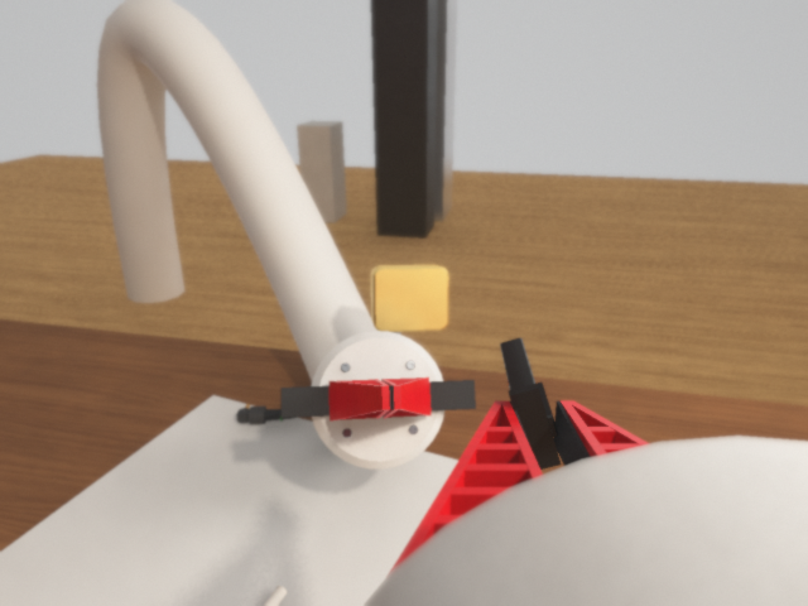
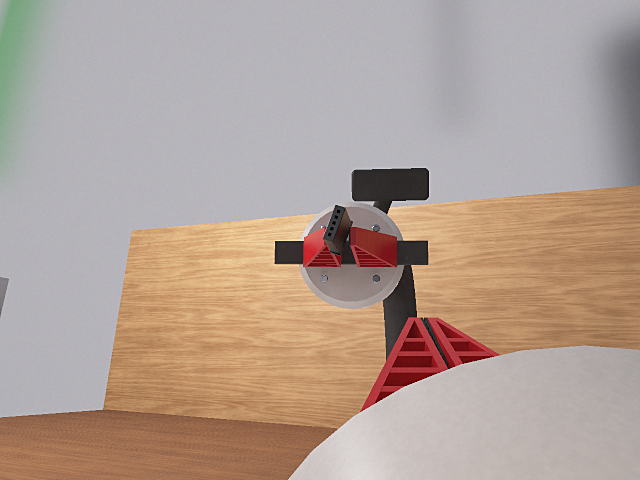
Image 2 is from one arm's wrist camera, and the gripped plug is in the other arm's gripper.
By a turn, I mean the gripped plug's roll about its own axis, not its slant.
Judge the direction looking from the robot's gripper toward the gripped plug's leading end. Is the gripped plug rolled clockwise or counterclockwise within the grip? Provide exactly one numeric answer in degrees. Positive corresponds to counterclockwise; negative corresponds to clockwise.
19

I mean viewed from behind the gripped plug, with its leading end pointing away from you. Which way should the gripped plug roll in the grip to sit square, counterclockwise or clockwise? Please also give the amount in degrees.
19° clockwise

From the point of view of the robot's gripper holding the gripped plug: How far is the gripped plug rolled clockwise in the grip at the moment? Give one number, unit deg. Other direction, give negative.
-19

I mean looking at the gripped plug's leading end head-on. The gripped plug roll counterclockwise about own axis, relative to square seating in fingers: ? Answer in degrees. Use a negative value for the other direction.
-19
